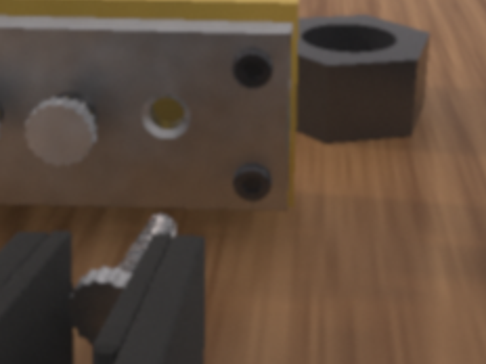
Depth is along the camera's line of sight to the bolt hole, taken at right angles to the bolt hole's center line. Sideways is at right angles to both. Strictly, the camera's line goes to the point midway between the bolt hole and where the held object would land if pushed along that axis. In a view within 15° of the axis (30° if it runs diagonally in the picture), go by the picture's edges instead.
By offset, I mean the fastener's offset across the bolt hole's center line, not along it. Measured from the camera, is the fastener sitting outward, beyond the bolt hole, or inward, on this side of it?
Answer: Outward

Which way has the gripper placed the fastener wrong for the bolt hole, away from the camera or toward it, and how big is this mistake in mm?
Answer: Away from the camera, 7 mm.

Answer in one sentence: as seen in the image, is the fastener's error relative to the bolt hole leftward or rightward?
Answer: Its error is rightward.

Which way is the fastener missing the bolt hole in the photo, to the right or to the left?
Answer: It's missing it to the right.

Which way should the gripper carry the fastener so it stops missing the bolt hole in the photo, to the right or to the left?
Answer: It should carry it to the left.

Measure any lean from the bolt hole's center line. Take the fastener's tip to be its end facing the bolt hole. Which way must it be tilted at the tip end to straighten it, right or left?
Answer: left

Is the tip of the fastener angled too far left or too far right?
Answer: Too far right

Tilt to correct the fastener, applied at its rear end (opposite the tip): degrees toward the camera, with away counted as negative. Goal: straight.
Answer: 4°

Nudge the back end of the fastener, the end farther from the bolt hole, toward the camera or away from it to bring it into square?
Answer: Toward the camera

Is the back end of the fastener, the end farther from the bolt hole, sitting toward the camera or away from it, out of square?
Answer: Away from it
